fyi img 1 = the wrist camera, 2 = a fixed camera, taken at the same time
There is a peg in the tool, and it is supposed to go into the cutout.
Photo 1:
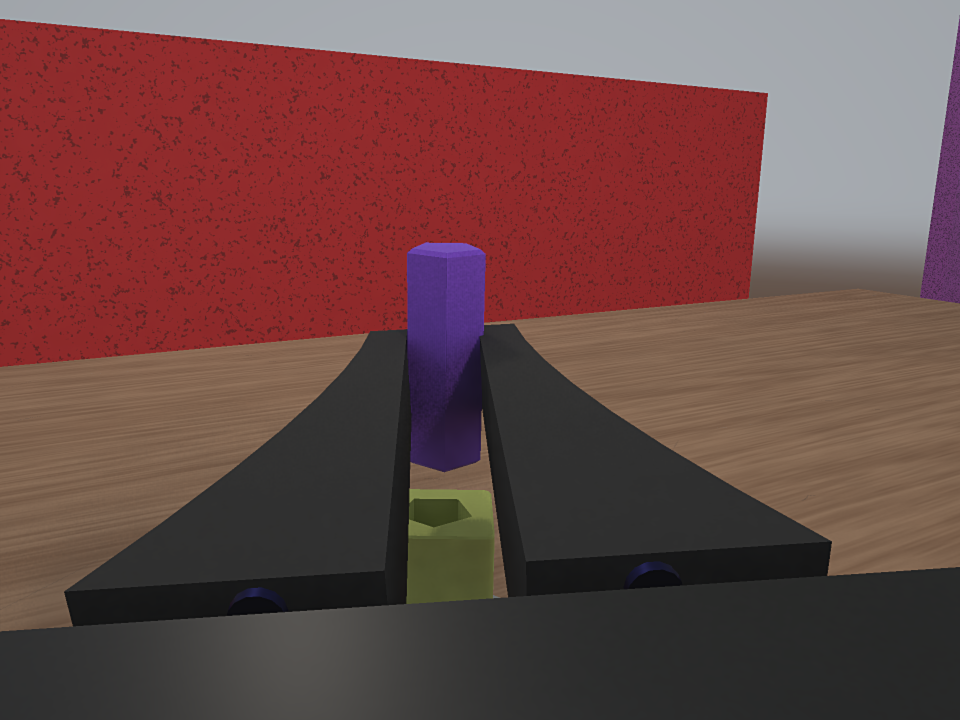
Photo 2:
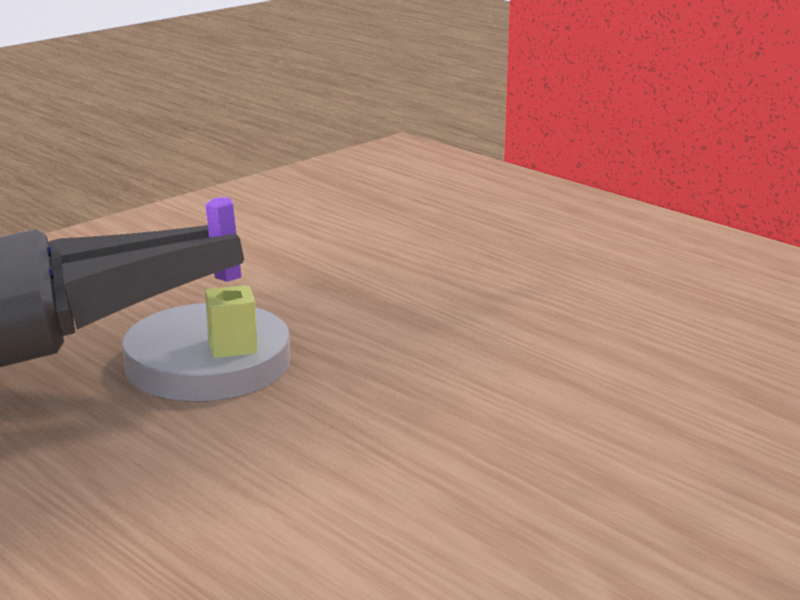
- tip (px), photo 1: [443, 458]
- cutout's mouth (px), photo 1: [435, 511]
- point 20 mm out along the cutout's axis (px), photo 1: [436, 410]
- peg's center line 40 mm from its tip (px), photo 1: [446, 247]
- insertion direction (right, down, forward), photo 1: [-0.02, 0.97, 0.22]
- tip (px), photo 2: [229, 277]
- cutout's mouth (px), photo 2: [229, 295]
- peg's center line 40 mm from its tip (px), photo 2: [219, 201]
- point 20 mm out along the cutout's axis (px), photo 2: [227, 258]
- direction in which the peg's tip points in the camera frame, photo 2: [0.06, 0.91, 0.42]
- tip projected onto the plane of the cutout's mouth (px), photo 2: [230, 296]
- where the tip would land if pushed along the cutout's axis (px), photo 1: [443, 511]
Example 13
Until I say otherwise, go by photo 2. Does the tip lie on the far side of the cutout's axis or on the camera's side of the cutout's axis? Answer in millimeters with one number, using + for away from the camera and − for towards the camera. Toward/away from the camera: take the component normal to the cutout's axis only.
-1.5
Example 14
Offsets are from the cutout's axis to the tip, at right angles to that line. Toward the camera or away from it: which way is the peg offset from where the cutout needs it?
Toward
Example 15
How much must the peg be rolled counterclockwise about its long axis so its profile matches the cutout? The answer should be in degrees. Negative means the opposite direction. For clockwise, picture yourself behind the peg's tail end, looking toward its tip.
-2
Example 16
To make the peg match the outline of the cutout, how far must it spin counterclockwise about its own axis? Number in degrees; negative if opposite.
-2
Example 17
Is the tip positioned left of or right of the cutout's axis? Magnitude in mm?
right, 0.1 mm
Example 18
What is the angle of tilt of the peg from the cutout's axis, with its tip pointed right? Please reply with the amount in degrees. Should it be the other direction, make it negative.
3
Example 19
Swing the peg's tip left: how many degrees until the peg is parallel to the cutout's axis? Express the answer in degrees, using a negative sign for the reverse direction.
3
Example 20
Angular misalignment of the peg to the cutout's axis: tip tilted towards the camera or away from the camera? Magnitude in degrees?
0°
